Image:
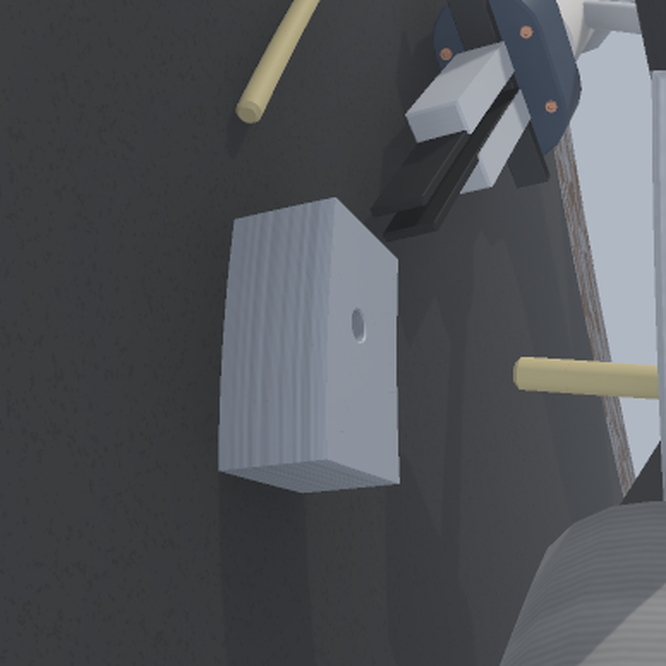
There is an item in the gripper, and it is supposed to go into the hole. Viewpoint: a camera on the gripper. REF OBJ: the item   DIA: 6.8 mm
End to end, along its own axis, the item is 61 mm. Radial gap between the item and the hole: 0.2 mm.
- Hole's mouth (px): (359, 325)
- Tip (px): (516, 372)
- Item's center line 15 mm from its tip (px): (585, 377)
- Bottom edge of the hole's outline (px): (361, 341)
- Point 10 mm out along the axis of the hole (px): (398, 319)
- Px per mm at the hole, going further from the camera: 1.8
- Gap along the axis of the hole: 37.4 mm
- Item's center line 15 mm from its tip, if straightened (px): (586, 364)
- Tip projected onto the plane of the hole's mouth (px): (356, 393)
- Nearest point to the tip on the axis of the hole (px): (515, 302)
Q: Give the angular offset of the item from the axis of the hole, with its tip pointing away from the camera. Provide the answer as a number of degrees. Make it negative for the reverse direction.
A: 4
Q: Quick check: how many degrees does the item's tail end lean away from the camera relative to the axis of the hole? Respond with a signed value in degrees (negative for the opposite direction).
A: -4
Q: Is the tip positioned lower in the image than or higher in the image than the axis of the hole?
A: Lower
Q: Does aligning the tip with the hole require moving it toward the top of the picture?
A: Yes
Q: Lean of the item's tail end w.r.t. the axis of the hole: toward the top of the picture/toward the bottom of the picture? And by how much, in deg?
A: 10° down
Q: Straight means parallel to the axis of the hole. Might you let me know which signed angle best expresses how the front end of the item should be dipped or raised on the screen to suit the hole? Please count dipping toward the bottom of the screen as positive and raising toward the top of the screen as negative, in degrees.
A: +10°
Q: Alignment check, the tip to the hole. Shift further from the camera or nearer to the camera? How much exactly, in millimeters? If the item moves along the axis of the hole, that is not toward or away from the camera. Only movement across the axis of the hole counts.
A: 6.2 mm further
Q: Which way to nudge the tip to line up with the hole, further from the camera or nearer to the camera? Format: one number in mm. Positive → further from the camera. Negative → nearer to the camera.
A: 6.2
